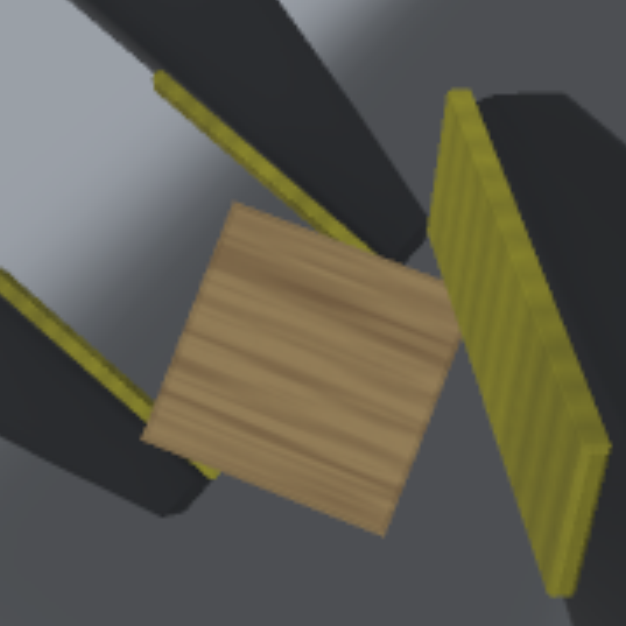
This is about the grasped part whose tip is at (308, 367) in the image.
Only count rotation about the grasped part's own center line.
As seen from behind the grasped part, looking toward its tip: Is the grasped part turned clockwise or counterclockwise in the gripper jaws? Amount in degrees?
Clockwise, 20 deg

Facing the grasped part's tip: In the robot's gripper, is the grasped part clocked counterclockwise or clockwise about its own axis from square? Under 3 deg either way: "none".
Counterclockwise

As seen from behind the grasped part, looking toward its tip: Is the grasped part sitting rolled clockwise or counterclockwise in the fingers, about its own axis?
Clockwise
